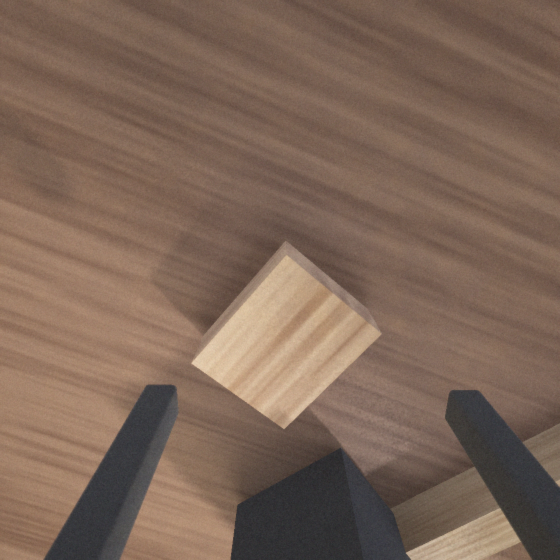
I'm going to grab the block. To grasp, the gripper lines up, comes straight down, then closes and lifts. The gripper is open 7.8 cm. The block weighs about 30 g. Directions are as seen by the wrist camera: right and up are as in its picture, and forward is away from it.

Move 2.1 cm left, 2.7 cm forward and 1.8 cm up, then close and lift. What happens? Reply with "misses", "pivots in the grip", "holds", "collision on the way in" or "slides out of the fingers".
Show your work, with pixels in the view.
Open fingertips: [139, 328] and [356, 331]
Their height above the table: 1.6 cm
Way in: a finger hits the block at [361, 351].
Answer: collision on the way in

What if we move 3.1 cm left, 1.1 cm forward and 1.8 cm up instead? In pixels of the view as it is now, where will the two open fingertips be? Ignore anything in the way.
[89, 332] and [334, 337]

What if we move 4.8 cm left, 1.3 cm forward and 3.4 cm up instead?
[40, 281] and [282, 285]
